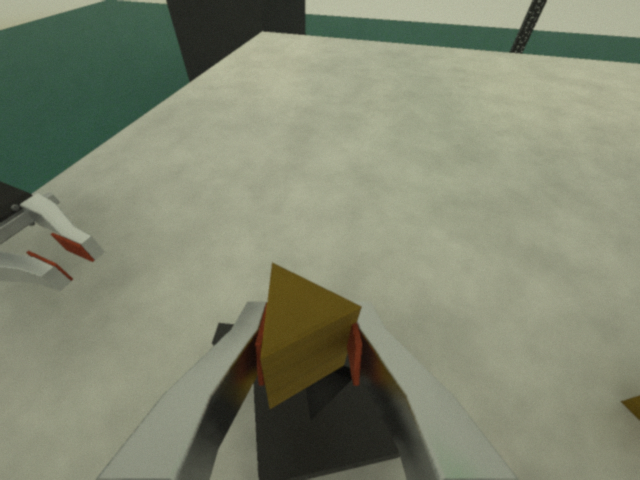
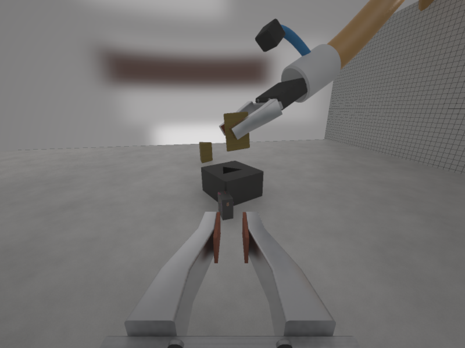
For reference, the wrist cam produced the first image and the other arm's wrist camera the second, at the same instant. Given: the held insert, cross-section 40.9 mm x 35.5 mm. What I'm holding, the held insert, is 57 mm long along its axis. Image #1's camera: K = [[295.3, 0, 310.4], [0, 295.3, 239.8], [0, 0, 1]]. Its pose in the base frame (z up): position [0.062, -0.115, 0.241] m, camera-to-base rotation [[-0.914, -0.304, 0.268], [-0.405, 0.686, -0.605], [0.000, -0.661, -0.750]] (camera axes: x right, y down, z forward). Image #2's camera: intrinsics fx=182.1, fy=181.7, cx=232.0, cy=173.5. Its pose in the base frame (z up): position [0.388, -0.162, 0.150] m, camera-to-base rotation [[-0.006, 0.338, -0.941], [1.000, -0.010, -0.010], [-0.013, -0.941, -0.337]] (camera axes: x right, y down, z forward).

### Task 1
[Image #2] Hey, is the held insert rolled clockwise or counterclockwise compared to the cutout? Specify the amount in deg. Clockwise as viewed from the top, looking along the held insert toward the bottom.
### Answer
clockwise, 10.5 deg

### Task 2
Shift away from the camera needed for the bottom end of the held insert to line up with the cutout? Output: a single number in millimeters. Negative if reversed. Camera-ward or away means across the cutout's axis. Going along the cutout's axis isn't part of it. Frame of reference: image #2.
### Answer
11.5

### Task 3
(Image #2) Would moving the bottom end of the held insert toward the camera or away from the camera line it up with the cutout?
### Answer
away

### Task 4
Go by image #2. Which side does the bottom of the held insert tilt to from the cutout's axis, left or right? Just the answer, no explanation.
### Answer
right

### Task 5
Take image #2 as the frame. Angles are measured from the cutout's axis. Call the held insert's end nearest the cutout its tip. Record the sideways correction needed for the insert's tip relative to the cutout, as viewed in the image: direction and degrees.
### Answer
Left, 3.9°

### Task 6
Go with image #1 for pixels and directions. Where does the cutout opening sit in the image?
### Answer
(323, 378)

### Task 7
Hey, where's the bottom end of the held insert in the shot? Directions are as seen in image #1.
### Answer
(297, 365)

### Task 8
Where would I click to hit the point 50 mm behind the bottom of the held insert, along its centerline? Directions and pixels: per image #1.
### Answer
(298, 313)

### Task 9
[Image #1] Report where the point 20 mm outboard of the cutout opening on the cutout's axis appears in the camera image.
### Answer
(324, 367)

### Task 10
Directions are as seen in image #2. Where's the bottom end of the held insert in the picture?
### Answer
(235, 148)

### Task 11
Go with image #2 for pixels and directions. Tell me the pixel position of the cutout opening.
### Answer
(229, 169)

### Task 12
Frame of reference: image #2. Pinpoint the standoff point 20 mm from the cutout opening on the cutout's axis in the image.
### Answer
(229, 159)

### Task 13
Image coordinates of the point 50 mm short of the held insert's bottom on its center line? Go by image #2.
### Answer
(233, 117)

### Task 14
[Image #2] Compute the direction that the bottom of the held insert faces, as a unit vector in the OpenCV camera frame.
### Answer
[0.08, 0.94, 0.32]

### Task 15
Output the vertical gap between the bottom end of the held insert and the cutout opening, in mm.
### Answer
40.3 mm

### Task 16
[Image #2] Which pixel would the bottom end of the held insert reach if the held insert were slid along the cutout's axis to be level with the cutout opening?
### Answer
(235, 171)

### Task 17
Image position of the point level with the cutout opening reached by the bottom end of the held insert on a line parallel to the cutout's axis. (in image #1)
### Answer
(299, 388)

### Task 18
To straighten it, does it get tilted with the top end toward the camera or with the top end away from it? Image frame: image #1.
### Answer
Top toward

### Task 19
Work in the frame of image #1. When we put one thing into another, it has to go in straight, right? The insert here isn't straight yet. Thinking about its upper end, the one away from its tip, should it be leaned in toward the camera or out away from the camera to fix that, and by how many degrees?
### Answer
In toward the camera, 3.2 degrees.

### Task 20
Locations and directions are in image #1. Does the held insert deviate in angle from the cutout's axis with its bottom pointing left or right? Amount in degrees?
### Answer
left, 2.5 deg

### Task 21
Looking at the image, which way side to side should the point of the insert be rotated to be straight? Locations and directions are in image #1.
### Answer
Right

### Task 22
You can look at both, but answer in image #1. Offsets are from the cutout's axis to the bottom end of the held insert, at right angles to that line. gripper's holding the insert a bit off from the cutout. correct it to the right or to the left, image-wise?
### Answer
to the right

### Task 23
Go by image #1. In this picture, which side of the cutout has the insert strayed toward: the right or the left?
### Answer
It has strayed toward the left.
